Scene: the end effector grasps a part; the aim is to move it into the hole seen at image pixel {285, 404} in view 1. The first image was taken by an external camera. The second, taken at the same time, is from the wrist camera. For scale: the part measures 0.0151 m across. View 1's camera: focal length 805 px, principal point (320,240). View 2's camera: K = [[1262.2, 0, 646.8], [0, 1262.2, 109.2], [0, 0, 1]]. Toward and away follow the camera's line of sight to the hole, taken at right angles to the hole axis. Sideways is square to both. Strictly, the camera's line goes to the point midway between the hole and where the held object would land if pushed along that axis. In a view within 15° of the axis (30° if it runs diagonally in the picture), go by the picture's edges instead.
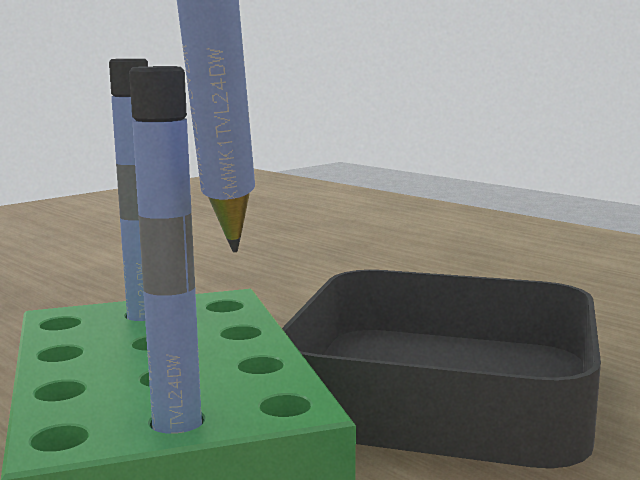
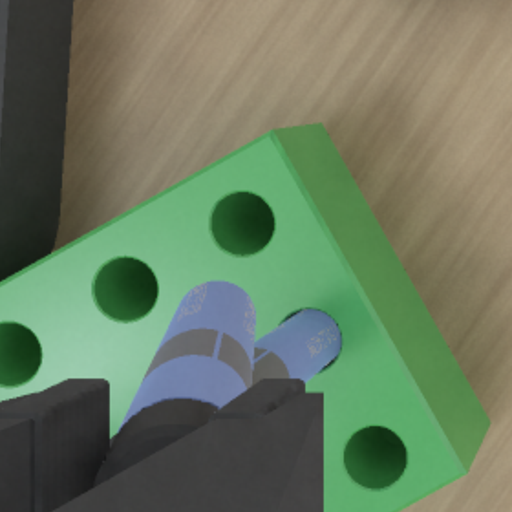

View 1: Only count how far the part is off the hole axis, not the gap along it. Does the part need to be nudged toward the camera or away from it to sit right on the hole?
Away from it

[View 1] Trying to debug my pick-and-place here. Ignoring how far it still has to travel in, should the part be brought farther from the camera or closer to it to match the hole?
Farther

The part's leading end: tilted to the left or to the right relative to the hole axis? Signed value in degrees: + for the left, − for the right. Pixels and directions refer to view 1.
-3

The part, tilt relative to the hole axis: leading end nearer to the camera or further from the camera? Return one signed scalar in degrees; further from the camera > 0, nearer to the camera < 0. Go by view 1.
+17
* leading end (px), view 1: (235,251)
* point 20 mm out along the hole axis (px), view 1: (283,345)
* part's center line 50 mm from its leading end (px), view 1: (217,87)
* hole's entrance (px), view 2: (242,224)
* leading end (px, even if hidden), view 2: (219,303)
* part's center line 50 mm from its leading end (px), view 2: (209,343)
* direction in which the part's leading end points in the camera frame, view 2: [-0.29, 0.01, 0.96]
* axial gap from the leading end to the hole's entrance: 53.5 mm
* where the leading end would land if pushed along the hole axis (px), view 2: (291,266)
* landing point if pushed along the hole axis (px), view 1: (241,419)
